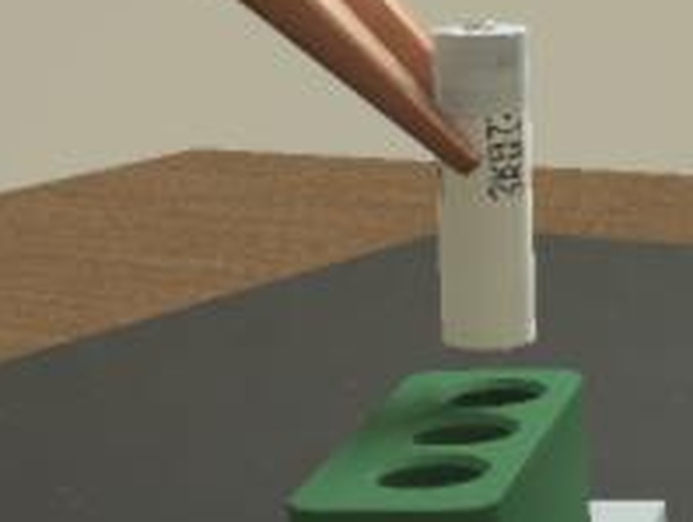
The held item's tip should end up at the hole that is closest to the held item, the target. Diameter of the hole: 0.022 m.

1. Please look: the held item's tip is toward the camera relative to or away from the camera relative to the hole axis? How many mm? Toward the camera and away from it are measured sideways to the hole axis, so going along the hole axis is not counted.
Hard to tell from this view: somewhere between 9.0 mm toward and 6.0 mm away. I'd look again from closer, or from another side.
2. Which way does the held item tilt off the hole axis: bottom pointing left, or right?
Left
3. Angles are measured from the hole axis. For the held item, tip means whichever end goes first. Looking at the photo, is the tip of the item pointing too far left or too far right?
It's pointing too far left.
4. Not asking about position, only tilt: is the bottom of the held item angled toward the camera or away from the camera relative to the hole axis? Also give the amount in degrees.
Toward, 1°
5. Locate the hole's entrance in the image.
[492, 392]
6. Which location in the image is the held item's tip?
[488, 340]
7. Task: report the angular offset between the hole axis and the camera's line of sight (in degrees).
76°
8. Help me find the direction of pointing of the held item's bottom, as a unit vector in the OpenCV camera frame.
[0.02, 0.97, 0.24]
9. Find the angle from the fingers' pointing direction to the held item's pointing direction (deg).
46°
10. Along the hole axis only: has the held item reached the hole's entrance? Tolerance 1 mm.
No
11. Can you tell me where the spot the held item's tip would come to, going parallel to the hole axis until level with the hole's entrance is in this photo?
[492, 392]
